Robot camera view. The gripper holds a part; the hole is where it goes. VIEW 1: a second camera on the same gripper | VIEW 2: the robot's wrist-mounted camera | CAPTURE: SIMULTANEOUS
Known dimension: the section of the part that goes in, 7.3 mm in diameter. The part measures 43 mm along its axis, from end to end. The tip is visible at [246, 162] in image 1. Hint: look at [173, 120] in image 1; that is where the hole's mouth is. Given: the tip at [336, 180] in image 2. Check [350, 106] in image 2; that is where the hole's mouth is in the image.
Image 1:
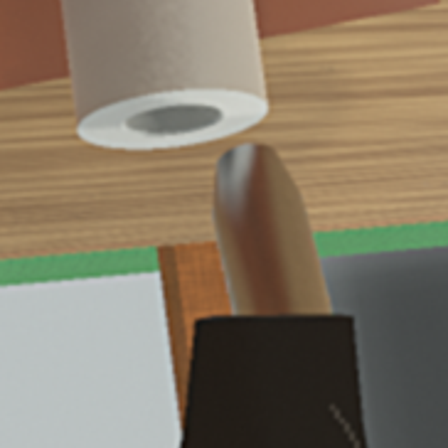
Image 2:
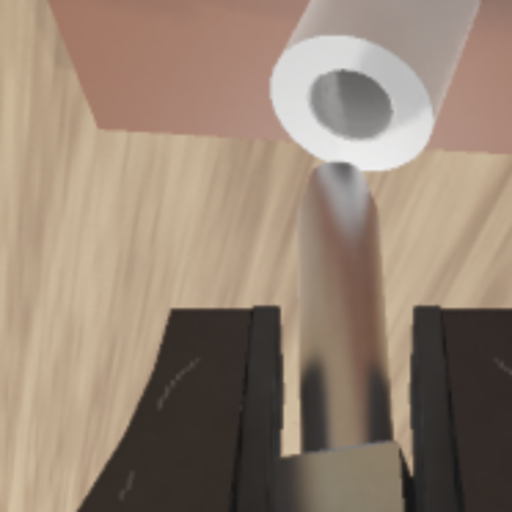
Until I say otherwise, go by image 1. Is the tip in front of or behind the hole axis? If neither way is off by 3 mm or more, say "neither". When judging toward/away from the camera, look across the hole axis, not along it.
neither

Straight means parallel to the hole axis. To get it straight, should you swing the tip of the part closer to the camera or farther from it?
closer
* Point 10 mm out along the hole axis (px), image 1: [189, 243]
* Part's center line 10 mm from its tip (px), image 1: [272, 271]
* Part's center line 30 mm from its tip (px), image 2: [348, 473]
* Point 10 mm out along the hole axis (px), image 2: [317, 179]
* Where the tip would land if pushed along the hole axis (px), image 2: [349, 151]
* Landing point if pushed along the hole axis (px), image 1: [239, 112]
